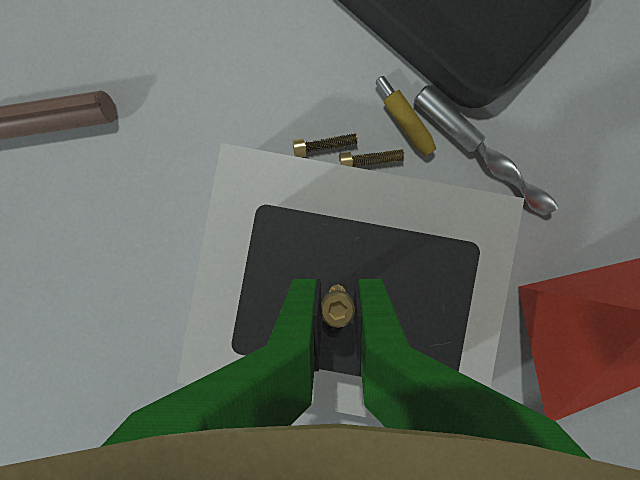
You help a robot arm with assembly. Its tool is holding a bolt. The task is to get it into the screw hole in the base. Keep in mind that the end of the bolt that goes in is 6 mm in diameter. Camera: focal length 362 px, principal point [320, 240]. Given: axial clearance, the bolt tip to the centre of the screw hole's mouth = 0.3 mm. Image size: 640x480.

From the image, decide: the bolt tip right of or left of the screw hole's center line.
Right
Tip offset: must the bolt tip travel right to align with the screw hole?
No
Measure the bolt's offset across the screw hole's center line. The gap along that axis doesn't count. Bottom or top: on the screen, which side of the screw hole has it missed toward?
top
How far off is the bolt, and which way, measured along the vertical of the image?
12 mm toward the top
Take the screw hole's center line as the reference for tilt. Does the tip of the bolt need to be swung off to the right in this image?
No.
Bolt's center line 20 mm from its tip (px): [337, 302]
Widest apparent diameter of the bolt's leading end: 16 px
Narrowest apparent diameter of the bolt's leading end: 16 px
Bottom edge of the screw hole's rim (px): [334, 334]
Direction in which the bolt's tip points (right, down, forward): [0.05, 0.00, 1.00]
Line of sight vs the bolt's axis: 8°
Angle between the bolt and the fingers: 20°
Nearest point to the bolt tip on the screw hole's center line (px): [334, 325]
